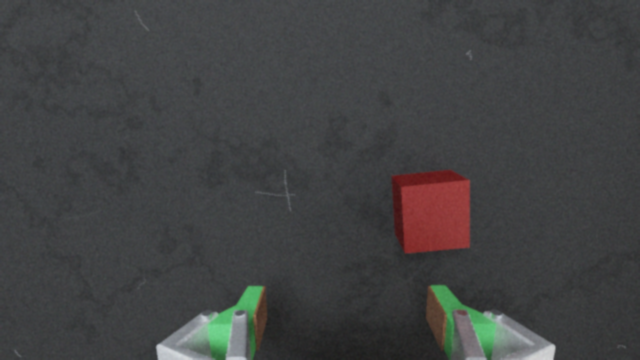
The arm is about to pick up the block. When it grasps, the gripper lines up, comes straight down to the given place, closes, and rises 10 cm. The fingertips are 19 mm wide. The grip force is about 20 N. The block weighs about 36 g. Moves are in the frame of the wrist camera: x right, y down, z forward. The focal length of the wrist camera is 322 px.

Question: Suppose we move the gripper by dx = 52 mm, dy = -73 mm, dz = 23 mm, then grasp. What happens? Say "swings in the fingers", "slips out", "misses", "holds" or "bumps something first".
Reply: holds

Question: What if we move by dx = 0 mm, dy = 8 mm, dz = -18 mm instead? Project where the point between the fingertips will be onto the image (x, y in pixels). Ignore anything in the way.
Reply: (349, 332)
